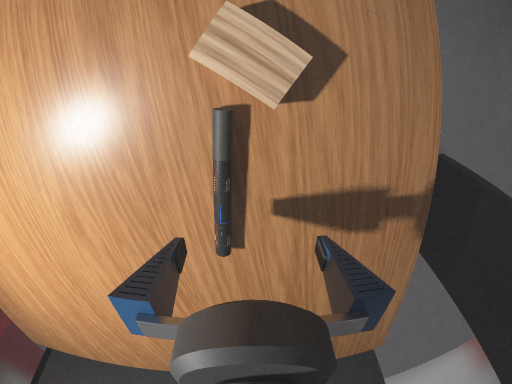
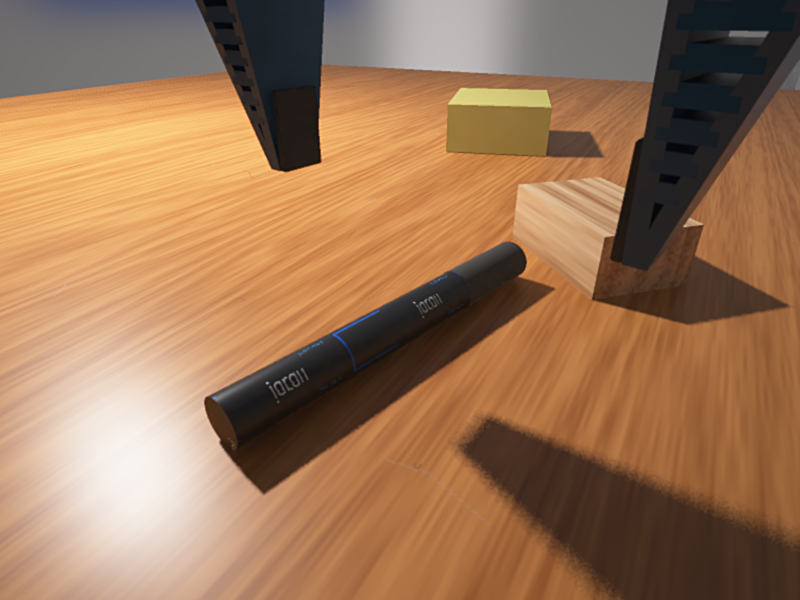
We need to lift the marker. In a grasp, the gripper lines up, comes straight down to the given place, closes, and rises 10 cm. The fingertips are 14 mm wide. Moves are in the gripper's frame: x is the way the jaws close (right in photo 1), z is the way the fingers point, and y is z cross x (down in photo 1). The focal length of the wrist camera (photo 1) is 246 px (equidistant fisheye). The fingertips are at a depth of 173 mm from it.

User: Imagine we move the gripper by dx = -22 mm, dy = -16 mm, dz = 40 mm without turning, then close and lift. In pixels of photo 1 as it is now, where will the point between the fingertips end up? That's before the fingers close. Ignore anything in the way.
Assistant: (223, 199)

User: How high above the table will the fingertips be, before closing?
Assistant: 21 mm

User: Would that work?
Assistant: No

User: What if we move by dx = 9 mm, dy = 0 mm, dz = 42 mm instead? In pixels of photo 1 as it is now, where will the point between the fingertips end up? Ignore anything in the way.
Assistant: (260, 213)

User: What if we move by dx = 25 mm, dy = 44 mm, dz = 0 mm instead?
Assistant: (281, 285)

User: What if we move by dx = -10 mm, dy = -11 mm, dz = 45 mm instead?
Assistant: (238, 201)

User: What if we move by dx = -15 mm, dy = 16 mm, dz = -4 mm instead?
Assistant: (230, 265)

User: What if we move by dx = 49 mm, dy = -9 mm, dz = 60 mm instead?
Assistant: (303, 194)

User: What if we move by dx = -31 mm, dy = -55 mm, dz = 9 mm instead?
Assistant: (201, 169)

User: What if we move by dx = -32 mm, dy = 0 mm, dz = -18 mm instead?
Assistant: (202, 262)
